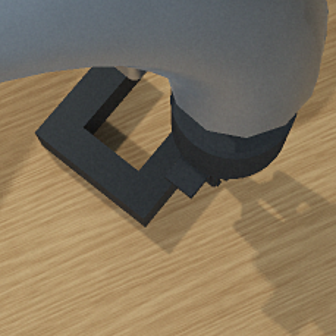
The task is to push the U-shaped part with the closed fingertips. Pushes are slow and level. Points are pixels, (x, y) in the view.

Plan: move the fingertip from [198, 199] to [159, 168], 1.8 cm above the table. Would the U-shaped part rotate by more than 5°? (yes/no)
no
